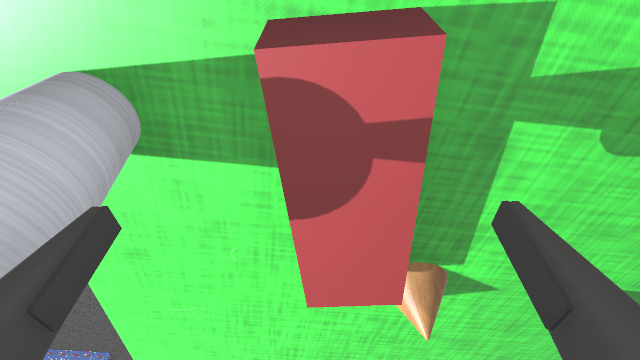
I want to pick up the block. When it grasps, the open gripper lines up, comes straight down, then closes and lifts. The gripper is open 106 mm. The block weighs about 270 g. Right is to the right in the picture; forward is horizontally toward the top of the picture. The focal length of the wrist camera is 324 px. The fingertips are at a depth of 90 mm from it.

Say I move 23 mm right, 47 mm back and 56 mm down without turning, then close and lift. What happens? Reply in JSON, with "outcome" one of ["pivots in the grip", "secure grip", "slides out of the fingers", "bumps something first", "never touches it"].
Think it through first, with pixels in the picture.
Open fingertips: [252, 199] and [462, 196]
Their height above the table: 16 mm
Way in: clear.
The fingers overlap it by 18 mm from their tips.
Width at the pads: 58 mm
Once gripped, the pads press on it head-on.
Weight: about 270 g
Center of mass: [350, 194], 3 mm horizontally from the middle of where it's gripped
The pads can hold that.
Answer: {"outcome": "secure grip"}

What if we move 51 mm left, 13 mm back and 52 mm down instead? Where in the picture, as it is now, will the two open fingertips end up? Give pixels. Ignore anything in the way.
[69, 148] and [314, 144]
